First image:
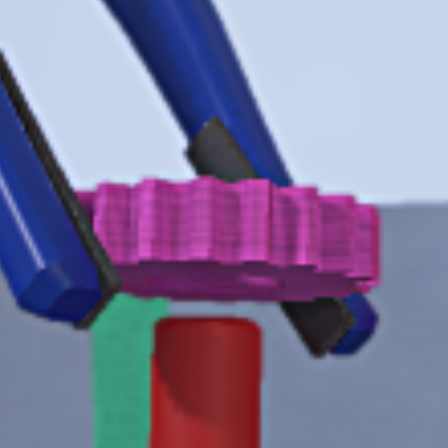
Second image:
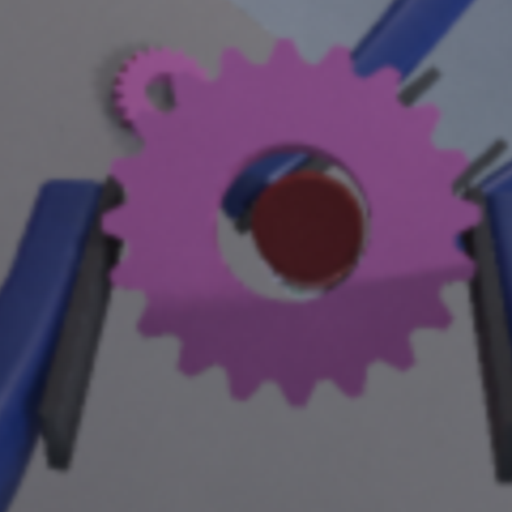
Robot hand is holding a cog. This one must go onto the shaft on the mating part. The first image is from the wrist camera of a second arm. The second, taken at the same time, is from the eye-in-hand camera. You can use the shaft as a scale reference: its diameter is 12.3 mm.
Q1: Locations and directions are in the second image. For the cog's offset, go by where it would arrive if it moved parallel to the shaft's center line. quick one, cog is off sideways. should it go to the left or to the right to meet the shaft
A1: to the right

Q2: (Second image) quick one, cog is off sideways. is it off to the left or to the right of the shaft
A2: to the left

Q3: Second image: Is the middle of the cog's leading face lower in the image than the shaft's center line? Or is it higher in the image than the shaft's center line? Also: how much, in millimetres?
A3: Lower, 0.5 mm
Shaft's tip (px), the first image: [207, 320]
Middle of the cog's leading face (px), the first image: [214, 283]
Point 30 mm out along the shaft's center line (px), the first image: [215, 63]
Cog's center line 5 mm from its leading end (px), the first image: [215, 240]
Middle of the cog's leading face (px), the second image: [292, 227]
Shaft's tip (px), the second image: [308, 225]
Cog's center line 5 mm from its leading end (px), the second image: [291, 223]
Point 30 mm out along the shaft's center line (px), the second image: [303, 201]
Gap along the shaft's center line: 4.3 mm
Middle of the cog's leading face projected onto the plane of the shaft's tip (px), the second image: [293, 229]
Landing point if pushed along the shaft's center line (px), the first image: [213, 321]
